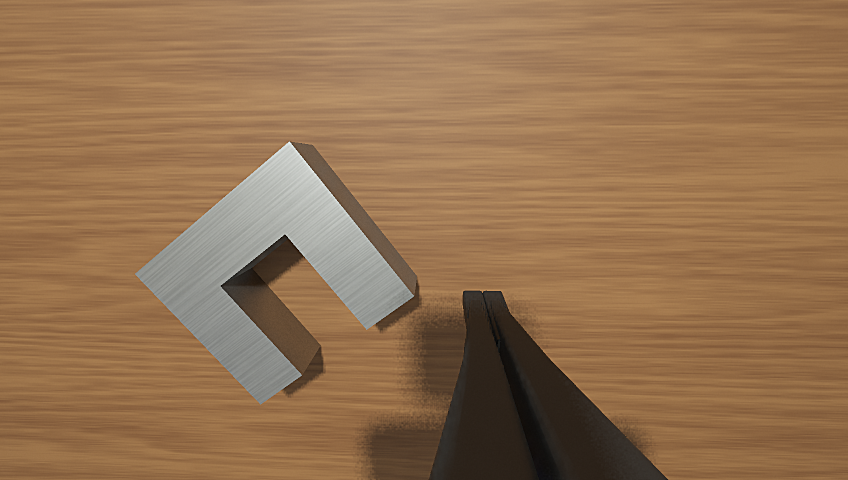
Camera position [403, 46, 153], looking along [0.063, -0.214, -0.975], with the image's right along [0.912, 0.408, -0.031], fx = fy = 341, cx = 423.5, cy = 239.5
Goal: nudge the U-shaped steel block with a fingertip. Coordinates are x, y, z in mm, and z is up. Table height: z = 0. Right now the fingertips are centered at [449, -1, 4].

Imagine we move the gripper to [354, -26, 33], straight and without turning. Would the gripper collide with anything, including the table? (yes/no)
yes

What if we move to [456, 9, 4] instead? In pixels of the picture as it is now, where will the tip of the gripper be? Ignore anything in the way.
[506, 284]

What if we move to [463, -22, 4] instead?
[488, 346]
